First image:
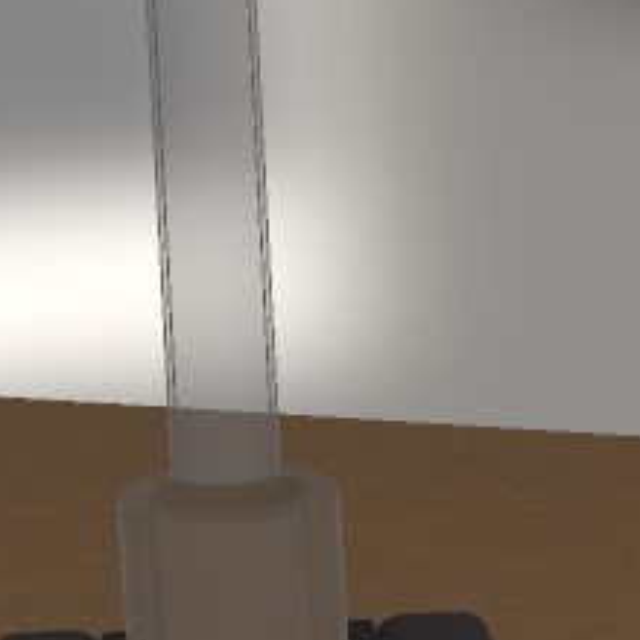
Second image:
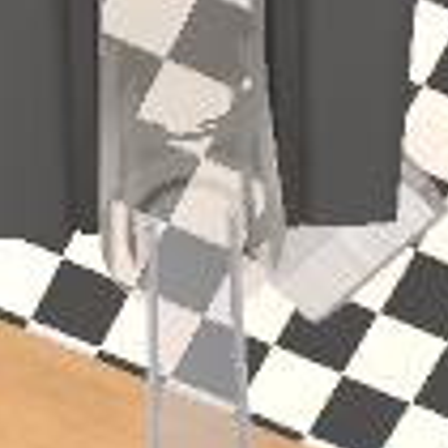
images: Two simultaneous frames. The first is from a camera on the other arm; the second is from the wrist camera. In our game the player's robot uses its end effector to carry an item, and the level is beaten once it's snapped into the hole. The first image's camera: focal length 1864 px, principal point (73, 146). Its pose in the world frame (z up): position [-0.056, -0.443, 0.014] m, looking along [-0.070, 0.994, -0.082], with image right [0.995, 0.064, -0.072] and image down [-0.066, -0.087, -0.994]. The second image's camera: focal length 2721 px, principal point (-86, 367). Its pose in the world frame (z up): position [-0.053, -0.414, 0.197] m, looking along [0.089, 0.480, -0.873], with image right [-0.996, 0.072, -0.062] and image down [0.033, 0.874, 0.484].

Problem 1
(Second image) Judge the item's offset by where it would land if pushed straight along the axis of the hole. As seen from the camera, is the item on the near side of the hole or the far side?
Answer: near

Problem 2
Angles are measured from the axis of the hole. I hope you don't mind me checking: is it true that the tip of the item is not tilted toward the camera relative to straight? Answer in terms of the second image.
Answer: No

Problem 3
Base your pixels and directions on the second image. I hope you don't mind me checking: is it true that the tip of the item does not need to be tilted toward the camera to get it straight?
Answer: Yes

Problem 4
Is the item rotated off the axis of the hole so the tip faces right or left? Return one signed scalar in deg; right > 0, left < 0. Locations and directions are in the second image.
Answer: 0.9
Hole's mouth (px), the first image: (227, 491)
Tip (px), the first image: (226, 474)
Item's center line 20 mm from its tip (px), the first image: (211, 204)
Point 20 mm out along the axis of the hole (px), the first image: (209, 228)
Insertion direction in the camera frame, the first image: [0.07, 0.99, 0.08]
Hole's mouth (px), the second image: (192, 235)
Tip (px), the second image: (192, 226)
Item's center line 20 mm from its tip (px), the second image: (195, 349)
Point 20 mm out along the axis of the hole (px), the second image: (198, 341)
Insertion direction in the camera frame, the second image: [0.06, -0.48, 0.87]
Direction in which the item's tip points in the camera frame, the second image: [0.07, -0.55, 0.83]
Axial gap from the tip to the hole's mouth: 1.8 mm
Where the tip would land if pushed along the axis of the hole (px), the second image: (191, 217)
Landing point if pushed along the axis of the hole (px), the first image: (228, 498)

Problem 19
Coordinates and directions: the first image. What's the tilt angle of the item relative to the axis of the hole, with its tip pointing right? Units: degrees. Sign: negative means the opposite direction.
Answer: -0.7

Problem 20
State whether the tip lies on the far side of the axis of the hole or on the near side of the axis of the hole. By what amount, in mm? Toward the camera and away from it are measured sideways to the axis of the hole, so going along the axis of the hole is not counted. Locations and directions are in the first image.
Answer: 1.9 mm to the near side

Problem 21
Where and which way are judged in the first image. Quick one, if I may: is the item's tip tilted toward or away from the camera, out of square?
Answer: Toward

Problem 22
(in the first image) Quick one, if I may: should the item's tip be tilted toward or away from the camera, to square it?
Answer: Away
